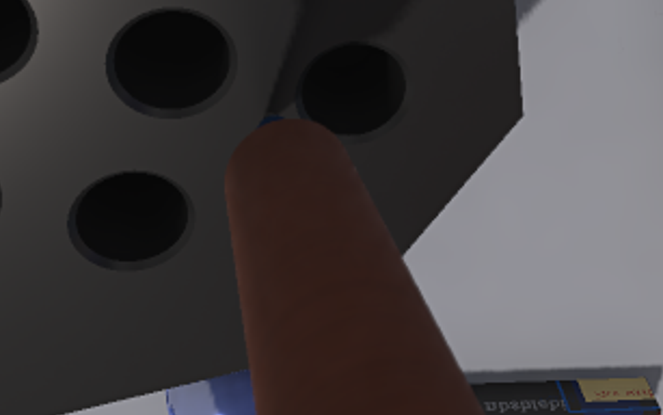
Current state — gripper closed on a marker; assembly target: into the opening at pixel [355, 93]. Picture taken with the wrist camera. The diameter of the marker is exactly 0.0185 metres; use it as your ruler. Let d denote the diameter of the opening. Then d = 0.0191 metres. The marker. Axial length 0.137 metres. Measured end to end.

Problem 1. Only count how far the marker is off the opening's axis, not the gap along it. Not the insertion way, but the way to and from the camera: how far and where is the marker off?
1.2 mm too far from the camera
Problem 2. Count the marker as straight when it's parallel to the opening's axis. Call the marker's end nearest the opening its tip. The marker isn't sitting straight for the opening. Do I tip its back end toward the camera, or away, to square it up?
Away
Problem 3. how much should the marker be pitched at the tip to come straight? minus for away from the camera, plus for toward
+14.7°
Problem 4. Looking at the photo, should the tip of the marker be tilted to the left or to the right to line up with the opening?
To the right.
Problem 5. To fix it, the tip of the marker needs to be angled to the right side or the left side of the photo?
It needs to be angled to the right side.
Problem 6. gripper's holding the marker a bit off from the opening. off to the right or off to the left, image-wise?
to the left
